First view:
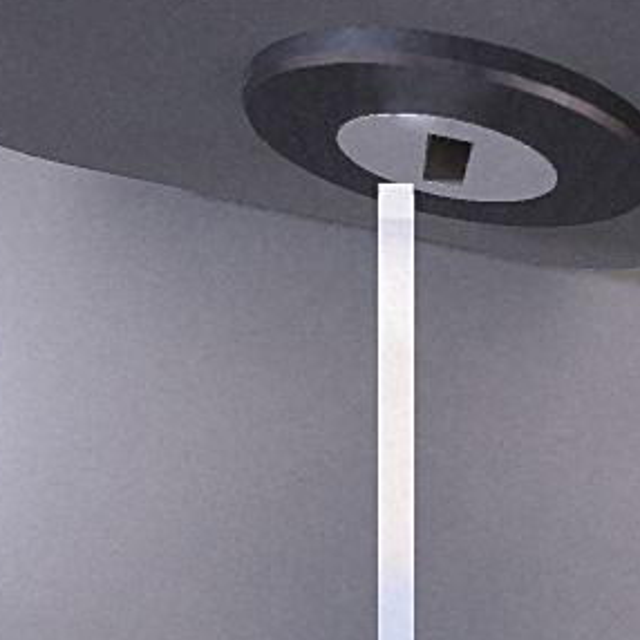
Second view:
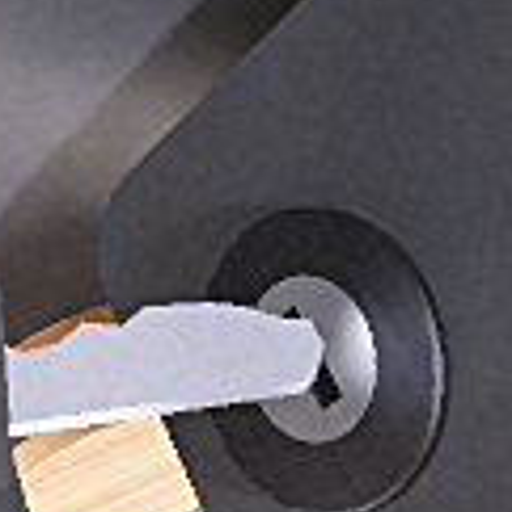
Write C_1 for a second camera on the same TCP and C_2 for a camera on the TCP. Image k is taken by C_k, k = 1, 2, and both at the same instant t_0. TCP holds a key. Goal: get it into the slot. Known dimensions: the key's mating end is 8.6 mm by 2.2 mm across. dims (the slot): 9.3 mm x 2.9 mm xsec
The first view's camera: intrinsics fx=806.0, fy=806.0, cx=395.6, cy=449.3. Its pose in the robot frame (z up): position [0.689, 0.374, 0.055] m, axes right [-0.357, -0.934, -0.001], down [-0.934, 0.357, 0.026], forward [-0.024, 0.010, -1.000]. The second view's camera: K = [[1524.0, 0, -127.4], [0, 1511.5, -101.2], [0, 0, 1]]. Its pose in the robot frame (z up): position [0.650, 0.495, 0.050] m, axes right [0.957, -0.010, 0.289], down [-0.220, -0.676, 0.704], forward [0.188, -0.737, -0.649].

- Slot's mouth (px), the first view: (446, 162)
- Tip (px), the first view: (396, 190)
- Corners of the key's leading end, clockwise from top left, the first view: (379, 184), (413, 184), (412, 196), (379, 196)
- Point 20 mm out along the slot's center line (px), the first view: (385, 461)
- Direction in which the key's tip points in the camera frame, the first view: [0.00, -1.00, -0.02]
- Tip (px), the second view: (310, 338)
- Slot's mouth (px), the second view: (307, 357)
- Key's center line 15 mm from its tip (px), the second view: (174, 356)
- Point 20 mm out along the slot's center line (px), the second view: (150, 355)
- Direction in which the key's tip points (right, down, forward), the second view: [0.89, 0.03, 0.45]
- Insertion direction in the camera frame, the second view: [0.81, 0.18, 0.55]
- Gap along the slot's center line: 2.4 mm
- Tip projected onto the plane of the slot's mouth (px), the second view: (328, 339)
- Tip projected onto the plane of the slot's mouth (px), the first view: (403, 154)

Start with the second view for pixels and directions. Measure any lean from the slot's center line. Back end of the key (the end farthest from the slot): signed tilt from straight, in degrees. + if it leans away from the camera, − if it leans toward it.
9.6°

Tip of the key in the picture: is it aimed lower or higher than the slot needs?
higher

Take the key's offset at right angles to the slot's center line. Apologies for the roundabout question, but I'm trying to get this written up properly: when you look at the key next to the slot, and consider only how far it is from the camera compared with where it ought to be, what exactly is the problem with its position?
It's too close to the camera

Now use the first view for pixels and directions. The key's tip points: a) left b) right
a

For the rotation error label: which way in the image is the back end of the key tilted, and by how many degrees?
Right, 11.5°
